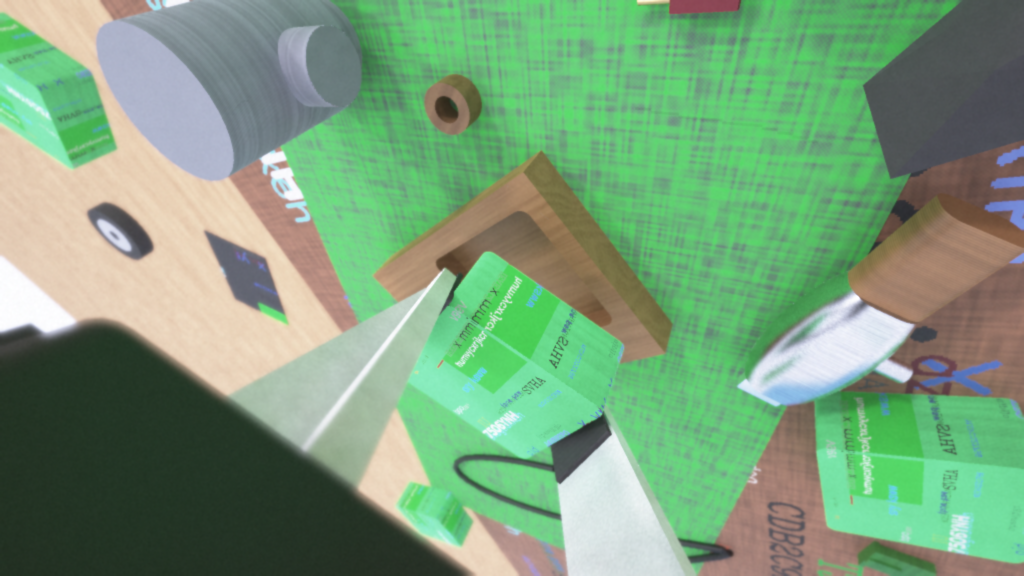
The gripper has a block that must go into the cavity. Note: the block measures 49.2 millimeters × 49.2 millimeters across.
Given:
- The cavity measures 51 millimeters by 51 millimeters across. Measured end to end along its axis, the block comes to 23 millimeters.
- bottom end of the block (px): [521, 336]
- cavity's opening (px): [518, 290]
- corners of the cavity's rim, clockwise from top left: [432, 262], [523, 207], [616, 322], [515, 352]
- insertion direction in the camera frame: [0.40, -0.63, 0.66]
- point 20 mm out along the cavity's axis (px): [495, 329]
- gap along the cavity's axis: 20.6 mm
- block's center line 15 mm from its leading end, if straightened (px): [502, 371]
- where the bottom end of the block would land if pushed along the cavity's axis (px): [544, 295]
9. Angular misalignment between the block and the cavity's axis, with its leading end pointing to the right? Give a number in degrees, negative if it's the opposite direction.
0
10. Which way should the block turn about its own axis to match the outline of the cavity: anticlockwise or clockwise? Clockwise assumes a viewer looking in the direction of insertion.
clockwise
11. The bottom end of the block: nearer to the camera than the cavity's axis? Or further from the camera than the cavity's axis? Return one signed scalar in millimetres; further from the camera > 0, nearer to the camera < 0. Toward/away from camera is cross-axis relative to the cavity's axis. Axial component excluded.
-4.6
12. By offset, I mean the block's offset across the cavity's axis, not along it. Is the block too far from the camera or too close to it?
Too close to the camera, by 4.6 mm.
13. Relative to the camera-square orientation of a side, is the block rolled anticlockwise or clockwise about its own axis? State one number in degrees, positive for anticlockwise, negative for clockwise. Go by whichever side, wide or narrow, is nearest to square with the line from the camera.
-9
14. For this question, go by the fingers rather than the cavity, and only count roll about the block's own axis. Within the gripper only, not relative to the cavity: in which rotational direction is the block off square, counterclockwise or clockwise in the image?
Counterclockwise
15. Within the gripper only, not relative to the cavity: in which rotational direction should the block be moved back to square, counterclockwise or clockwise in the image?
Clockwise
